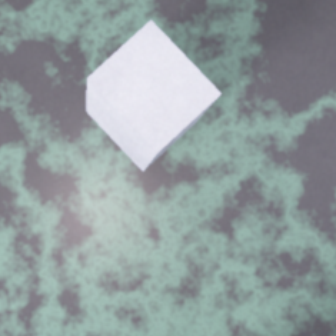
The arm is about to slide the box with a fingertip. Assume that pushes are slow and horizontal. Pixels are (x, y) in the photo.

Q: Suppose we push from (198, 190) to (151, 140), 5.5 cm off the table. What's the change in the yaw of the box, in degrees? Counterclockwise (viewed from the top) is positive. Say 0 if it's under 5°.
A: -8
